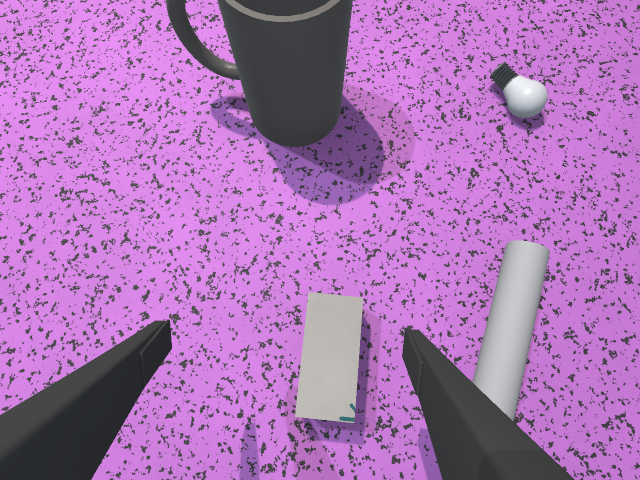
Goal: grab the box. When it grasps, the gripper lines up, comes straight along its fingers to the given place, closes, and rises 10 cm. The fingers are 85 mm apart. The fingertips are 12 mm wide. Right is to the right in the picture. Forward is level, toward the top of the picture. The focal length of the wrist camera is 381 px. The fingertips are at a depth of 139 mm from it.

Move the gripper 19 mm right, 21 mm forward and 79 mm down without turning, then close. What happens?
It's held firmly, and lifts cleanly.

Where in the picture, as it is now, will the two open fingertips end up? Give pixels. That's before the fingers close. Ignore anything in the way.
(257, 298) and (403, 303)

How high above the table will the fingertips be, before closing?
16 mm

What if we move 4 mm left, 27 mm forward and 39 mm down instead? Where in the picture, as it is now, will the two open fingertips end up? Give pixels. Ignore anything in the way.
(197, 278) and (374, 284)

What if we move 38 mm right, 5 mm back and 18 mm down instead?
(279, 346) and (486, 354)

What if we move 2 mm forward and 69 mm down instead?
(217, 331) and (374, 337)

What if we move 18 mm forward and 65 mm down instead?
(218, 301) and (374, 307)

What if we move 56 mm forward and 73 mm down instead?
(225, 237) and (370, 243)

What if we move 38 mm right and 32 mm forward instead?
(276, 249) and (495, 256)

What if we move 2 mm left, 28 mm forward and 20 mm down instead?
(190, 268) and (385, 275)
